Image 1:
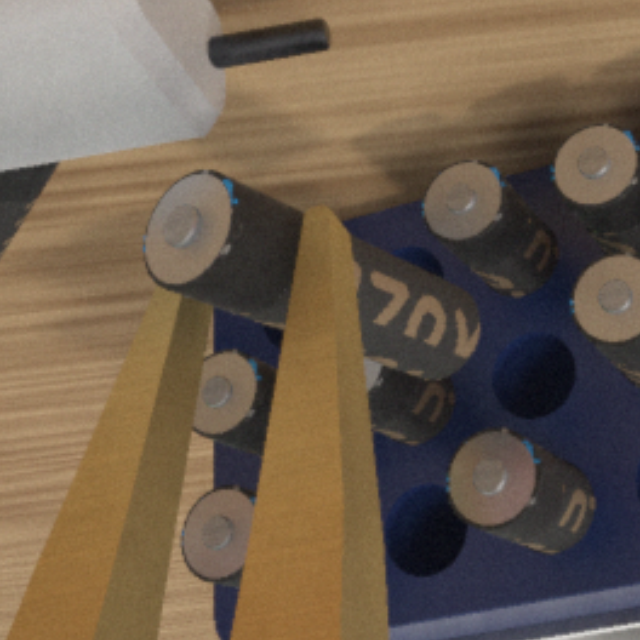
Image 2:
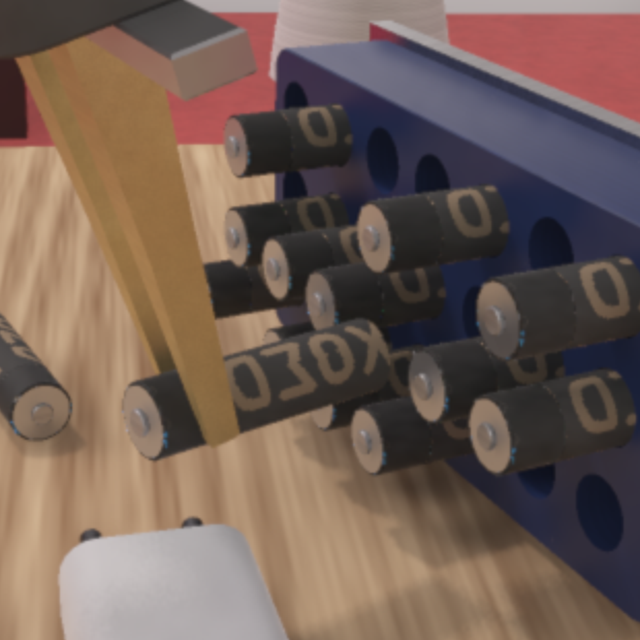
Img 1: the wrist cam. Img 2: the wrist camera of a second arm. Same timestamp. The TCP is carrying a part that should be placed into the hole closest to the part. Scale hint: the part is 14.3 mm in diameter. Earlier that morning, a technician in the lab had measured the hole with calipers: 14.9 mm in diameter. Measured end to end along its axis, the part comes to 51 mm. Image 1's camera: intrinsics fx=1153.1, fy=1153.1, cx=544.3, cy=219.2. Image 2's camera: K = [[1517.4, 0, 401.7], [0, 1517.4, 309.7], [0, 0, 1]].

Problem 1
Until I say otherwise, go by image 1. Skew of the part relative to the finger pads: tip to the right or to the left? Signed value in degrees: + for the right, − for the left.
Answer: 11
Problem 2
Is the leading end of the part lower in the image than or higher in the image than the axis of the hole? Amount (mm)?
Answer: 1 mm lower
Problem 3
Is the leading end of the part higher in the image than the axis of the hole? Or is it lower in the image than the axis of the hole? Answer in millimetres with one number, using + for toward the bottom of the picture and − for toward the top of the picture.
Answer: 1
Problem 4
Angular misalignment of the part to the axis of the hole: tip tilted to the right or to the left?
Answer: Right
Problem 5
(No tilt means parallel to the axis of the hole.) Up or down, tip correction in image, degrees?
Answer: Down 2°
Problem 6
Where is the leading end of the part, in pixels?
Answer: (440, 332)
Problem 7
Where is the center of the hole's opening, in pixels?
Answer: (533, 375)
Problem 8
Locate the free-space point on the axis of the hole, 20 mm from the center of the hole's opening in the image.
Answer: (490, 342)
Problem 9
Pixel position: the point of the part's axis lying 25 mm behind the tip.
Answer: (331, 287)
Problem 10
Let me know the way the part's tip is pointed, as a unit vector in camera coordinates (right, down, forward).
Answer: [0.49, 0.31, 0.82]
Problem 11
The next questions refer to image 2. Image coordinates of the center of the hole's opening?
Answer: (481, 321)
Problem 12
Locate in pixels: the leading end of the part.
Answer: (368, 354)
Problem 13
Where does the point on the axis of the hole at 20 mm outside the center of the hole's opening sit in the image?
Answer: (396, 337)
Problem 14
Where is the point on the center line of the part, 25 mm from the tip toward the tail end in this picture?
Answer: (261, 386)
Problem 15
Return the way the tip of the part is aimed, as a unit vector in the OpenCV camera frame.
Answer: [0.76, -0.21, 0.61]
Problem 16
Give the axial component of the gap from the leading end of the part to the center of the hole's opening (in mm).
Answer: 29
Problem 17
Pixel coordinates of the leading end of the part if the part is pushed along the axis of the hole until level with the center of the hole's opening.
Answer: (493, 330)
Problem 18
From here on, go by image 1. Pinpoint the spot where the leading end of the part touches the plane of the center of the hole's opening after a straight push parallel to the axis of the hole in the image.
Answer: (508, 380)
